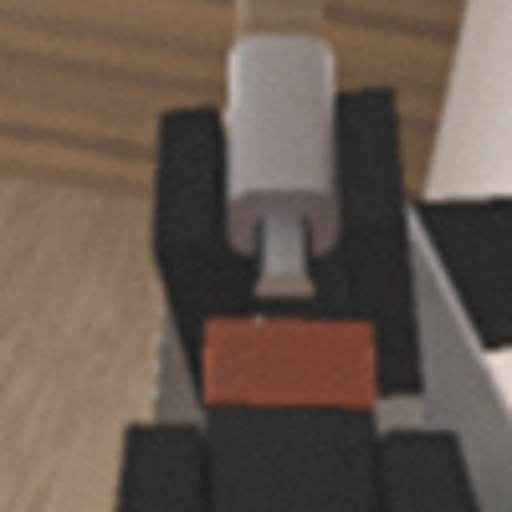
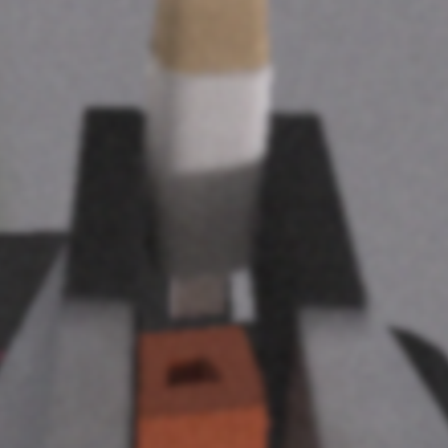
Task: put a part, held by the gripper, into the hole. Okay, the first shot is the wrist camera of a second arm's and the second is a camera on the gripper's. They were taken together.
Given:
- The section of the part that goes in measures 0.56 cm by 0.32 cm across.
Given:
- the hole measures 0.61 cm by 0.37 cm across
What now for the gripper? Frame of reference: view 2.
It's lined up and straight, so push it straight in.
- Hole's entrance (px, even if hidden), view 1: (285, 361)
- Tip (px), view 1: (284, 284)
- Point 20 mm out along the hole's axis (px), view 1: (282, 193)
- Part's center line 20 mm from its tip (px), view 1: (281, 131)
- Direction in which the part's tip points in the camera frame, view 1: [-0.02, 0.74, -0.68]
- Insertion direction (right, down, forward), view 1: [-0.02, 0.74, -0.68]
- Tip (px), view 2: (194, 304)
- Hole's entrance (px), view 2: (190, 370)
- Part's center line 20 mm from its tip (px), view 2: (204, 136)
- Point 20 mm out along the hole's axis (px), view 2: (199, 212)
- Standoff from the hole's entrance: 8.8 mm
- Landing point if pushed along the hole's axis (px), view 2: (190, 371)
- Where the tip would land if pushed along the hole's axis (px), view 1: (285, 361)
